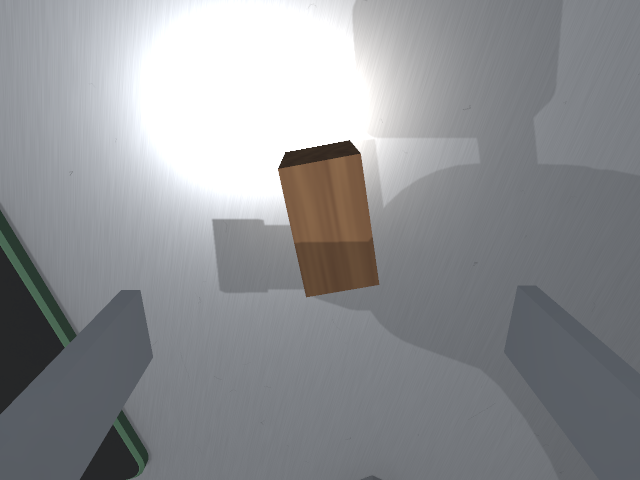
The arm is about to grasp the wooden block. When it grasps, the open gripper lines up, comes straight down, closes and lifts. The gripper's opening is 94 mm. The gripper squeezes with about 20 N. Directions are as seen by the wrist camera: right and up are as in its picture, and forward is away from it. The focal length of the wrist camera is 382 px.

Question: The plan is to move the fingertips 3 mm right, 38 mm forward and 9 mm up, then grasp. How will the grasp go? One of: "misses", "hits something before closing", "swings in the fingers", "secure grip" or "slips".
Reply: secure grip

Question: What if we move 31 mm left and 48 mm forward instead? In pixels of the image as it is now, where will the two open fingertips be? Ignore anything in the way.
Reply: (123, 296) and (368, 293)

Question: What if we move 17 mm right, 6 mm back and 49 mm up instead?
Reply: (208, 126) and (593, 124)

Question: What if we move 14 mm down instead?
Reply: (147, 379) and (510, 373)

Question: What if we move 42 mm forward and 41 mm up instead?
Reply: (198, 188) and (454, 186)

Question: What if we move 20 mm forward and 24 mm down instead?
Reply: (176, 389) and (478, 384)

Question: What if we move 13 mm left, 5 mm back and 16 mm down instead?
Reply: (86, 394) and (468, 388)

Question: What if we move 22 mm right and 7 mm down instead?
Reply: (235, 352) and (596, 347)
